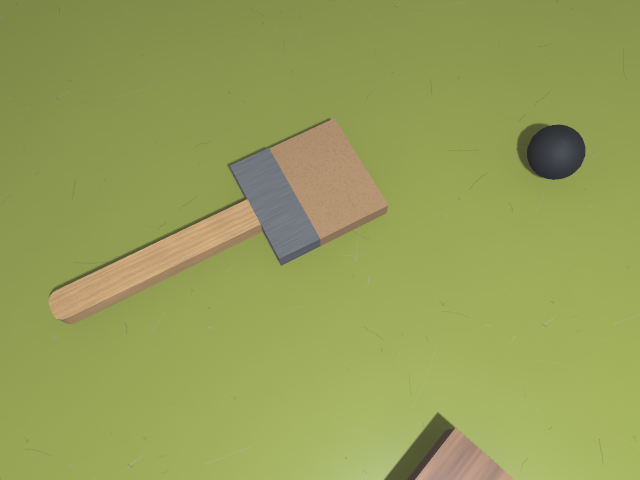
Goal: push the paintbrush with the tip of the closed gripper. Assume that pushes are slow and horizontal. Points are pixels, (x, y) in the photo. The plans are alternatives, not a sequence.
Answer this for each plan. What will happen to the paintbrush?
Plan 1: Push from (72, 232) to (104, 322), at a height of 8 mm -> It slides, and turns counterclockwise by about 20° (seen from above).
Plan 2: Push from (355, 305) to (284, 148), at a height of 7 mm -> It slides, and turns counterclockwise by about 35° (seen from above).
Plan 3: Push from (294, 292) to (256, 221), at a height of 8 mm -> It slides along with almost no turn.
